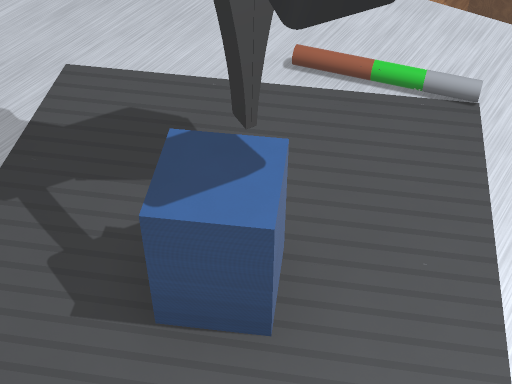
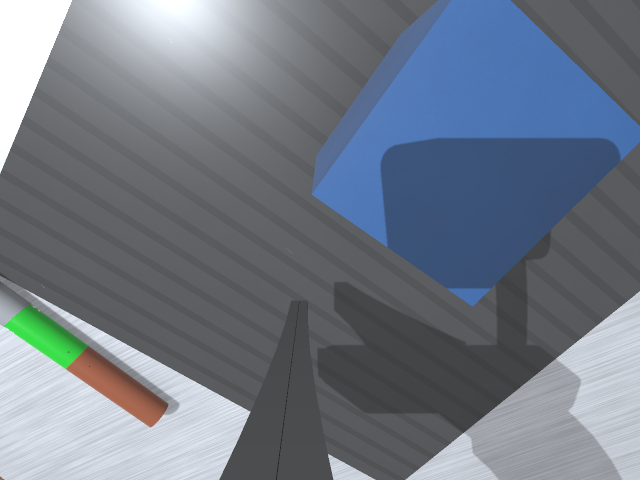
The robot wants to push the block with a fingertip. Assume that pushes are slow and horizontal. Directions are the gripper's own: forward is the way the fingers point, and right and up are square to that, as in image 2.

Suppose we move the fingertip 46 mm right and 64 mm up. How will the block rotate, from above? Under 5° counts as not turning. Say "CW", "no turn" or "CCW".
no turn

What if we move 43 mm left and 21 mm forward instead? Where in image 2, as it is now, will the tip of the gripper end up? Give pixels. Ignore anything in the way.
(214, 292)

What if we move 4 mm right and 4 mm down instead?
(310, 324)

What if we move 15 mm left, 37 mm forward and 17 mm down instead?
(277, 305)

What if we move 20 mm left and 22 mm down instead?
(258, 357)

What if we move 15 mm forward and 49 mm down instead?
(304, 379)

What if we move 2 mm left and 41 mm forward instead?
(301, 273)
